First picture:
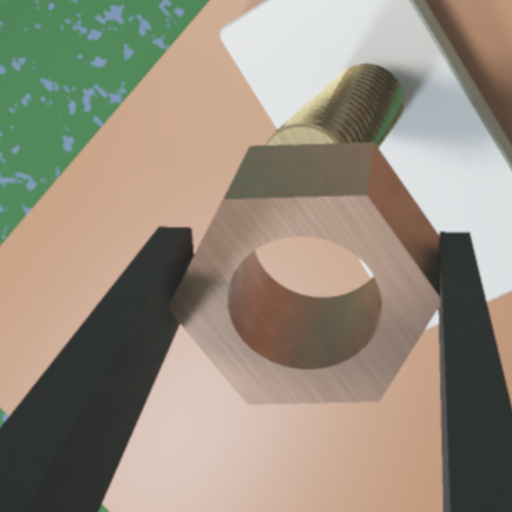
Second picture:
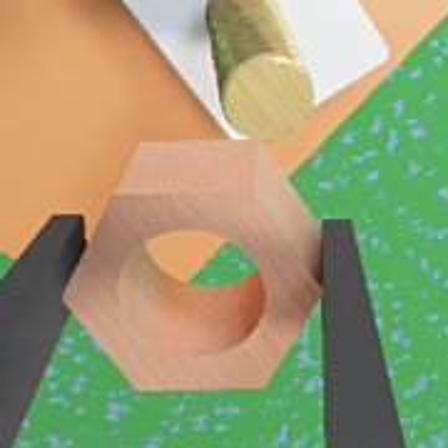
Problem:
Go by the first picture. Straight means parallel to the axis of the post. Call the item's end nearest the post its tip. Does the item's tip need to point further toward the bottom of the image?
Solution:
Yes
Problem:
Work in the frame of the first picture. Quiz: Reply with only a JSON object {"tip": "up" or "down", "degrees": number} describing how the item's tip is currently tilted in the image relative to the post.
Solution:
{"tip": "up", "degrees": 5}
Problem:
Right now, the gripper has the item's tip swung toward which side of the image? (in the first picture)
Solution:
Left
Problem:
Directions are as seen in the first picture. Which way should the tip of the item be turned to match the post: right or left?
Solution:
Right
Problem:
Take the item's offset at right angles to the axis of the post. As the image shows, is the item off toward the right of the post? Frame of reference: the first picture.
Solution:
Yes
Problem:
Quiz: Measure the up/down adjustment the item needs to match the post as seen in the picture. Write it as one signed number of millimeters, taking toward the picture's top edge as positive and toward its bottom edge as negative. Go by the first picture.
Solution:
-4.6 mm
